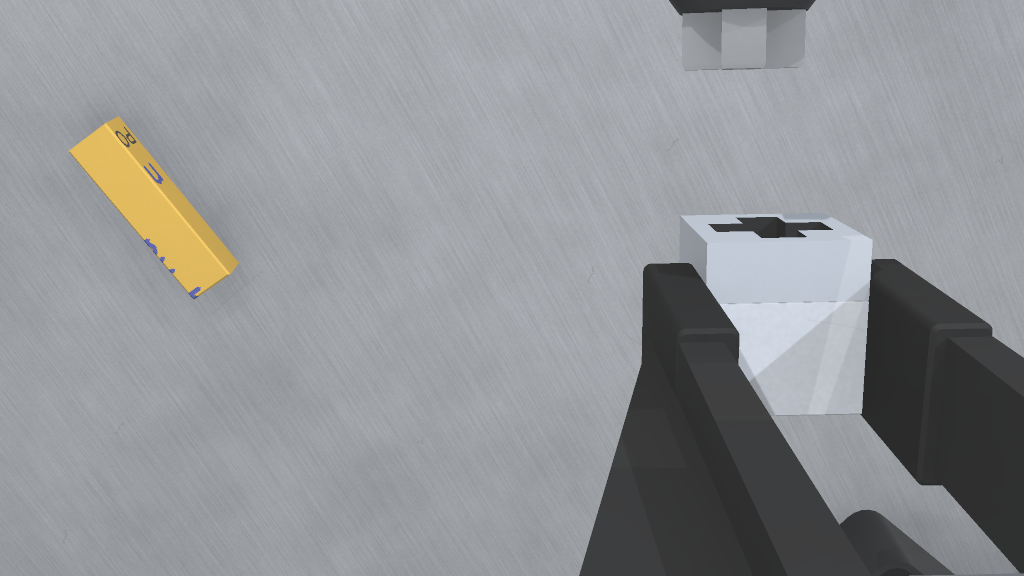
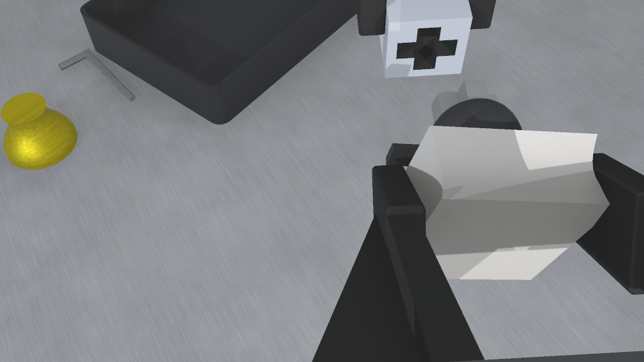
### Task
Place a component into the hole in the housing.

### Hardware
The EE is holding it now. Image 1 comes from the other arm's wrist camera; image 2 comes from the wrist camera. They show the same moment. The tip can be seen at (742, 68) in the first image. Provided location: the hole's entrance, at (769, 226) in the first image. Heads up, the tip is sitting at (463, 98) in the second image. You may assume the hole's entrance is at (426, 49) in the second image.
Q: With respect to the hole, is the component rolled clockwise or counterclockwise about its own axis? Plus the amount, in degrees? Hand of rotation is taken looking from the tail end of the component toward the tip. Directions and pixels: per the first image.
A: 11 degrees clockwise

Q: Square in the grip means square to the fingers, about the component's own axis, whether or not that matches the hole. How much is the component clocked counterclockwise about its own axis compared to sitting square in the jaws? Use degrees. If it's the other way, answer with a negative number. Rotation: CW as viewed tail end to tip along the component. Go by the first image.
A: -11

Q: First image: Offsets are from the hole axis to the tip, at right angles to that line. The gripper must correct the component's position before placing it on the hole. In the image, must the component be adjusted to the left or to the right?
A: To the right

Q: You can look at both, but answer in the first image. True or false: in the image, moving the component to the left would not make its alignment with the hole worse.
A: False

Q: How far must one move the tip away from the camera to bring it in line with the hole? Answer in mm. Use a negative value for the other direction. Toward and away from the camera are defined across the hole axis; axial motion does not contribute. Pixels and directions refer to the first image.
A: 6.4

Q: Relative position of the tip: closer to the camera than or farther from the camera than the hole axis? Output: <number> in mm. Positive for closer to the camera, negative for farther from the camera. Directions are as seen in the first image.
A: 6.4

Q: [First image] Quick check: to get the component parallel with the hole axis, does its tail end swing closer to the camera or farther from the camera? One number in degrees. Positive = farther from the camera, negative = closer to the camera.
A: -3
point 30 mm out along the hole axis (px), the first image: (778, 4)
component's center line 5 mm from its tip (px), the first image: (742, 29)
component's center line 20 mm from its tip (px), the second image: (477, 169)
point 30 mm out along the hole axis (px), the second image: (442, 139)
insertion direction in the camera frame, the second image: [-0.05, -0.84, 0.53]
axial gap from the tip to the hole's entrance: 21.8 mm
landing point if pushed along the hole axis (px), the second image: (450, 34)
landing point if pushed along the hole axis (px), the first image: (736, 234)

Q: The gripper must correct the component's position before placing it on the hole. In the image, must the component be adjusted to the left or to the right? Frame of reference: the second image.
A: To the left
